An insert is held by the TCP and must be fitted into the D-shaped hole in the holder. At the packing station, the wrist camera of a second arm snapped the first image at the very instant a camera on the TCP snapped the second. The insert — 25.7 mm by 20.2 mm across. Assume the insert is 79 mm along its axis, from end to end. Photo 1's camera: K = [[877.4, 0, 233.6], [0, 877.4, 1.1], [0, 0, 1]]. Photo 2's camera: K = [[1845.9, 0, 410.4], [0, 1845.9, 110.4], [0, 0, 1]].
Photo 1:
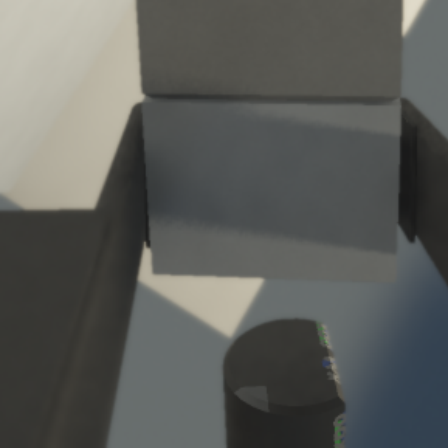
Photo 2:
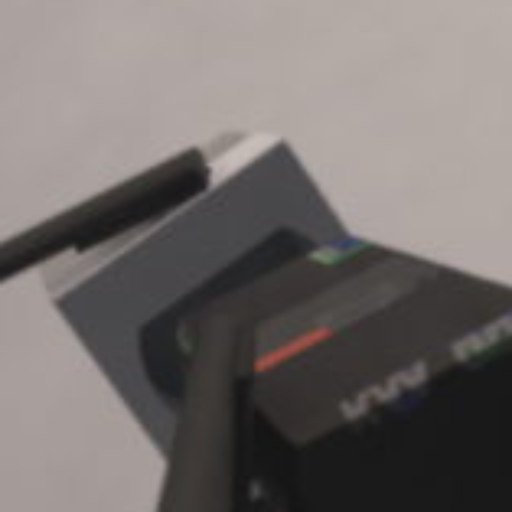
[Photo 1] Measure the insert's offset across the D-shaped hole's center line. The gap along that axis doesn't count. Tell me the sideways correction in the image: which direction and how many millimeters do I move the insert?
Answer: Left, 2.4 mm
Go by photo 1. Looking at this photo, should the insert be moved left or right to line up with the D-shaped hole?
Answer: It should be moved left.
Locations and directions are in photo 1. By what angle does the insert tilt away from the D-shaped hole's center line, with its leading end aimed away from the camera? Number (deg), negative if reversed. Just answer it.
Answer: 0
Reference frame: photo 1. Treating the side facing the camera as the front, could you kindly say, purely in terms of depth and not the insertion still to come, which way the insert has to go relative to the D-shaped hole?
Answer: Toward the front
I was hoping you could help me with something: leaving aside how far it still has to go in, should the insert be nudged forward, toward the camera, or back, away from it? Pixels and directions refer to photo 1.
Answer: forward
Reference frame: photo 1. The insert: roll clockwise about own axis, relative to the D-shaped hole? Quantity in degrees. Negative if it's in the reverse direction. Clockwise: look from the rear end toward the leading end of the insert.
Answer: 9
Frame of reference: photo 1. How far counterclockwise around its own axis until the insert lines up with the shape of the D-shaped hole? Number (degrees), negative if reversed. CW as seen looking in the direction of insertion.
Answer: 9
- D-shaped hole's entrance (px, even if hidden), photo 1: (278, 217)
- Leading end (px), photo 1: (294, 358)
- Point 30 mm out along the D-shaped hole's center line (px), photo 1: (281, 369)
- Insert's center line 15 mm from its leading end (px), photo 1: (295, 428)
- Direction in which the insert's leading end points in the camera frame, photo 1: [-0.03, -0.96, -0.27]
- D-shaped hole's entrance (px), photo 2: (249, 331)
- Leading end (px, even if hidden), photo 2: (290, 333)
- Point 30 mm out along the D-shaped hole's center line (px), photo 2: (287, 361)
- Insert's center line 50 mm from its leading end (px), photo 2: (379, 398)
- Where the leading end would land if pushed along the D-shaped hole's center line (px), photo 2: (252, 307)
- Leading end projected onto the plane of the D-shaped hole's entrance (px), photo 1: (292, 211)
